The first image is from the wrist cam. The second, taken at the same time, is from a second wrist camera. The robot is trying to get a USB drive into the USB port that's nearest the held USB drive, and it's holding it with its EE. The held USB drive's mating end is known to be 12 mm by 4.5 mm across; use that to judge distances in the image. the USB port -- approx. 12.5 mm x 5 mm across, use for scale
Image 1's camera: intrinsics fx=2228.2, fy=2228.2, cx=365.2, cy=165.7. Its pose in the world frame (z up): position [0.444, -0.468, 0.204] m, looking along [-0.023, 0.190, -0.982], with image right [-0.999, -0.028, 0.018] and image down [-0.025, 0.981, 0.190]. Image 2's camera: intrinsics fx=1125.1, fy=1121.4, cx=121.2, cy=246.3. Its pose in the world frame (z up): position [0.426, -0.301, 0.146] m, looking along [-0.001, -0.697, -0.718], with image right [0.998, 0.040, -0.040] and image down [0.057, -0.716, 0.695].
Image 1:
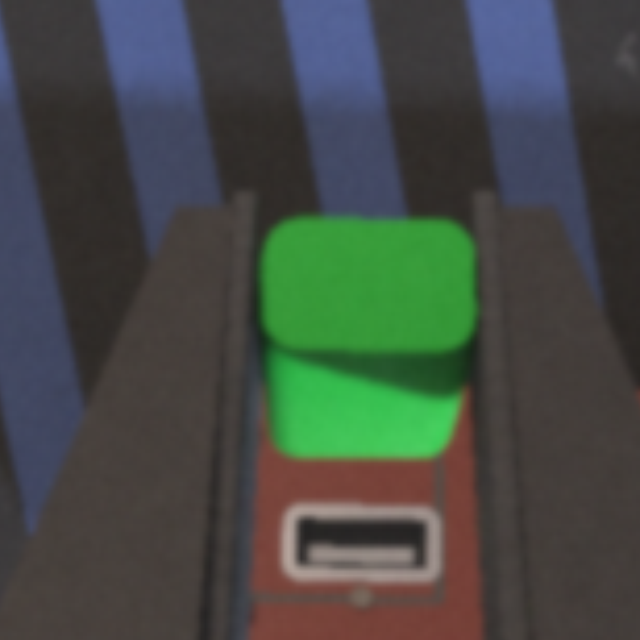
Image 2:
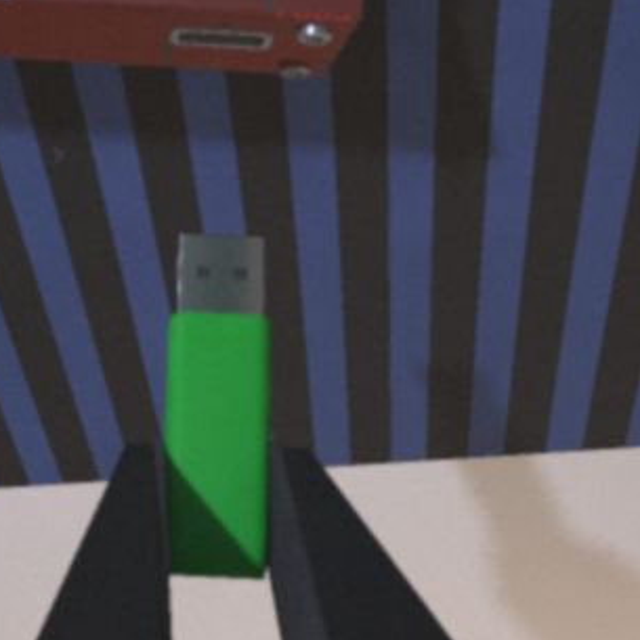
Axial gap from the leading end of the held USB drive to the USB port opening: 29.8 mm
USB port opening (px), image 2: (221,39)
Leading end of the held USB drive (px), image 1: (356,430)
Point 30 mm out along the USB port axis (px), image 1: (373,428)
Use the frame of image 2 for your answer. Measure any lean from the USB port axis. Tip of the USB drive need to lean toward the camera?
Yes
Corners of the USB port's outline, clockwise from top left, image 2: (179,31), (265,36), (261,46), (177,41)
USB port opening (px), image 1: (362,543)
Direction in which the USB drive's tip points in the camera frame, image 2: [0.05, -0.96, 0.29]
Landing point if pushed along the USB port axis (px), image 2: (230,39)
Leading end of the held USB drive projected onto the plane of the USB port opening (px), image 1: (348,544)
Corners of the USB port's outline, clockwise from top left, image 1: (295,516), (428,518), (428,570), (294,567)
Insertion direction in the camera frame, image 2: [0.06, -0.99, 0.13]
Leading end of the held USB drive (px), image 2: (220,239)
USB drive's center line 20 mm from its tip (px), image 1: (361,377)
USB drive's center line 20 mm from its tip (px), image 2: (218,376)
